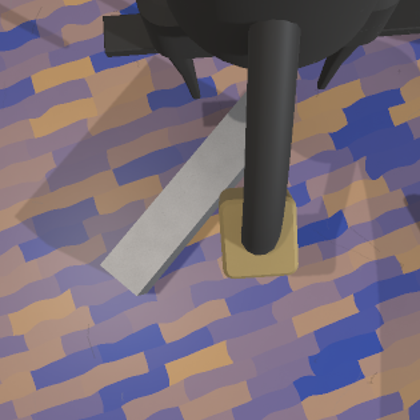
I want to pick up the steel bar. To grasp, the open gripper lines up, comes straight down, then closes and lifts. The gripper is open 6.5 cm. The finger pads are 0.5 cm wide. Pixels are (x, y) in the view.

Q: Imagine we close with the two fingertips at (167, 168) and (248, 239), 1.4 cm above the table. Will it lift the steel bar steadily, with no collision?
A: Yes
